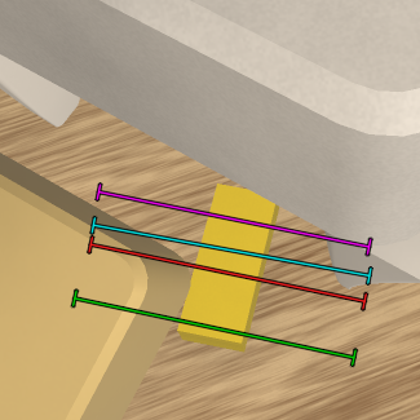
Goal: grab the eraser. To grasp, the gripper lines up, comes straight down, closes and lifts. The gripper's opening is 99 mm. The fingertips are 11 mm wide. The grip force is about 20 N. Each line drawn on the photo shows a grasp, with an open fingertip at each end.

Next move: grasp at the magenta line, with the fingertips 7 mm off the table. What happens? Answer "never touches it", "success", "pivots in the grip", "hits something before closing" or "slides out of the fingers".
success
